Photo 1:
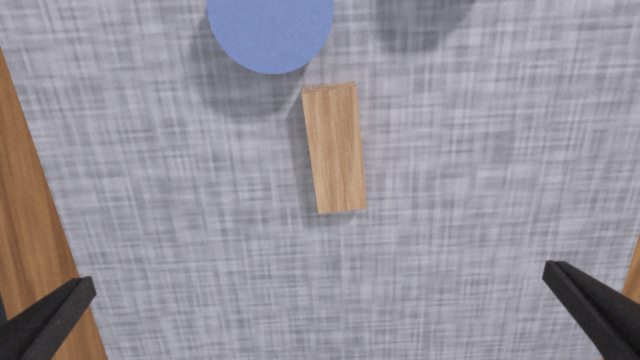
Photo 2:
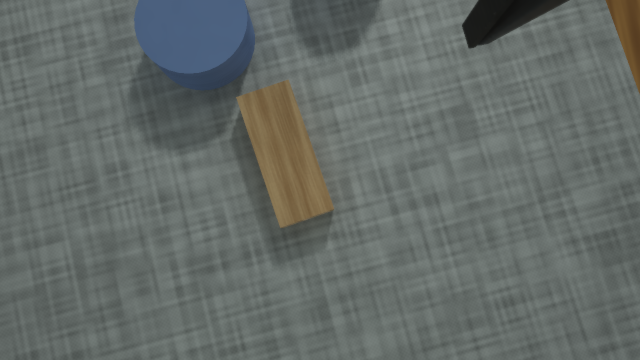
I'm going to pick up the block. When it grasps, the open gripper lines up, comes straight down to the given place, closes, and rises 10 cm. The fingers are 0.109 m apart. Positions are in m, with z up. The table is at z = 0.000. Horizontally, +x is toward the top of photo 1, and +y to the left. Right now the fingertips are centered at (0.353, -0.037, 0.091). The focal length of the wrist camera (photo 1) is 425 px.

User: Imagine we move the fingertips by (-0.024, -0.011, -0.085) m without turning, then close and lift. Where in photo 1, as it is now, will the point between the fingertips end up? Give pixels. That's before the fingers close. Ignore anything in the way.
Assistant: (341, 202)

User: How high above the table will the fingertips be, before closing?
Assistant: 0.007 m

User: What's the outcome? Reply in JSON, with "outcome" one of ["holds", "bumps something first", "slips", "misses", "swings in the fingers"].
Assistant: {"outcome": "holds"}
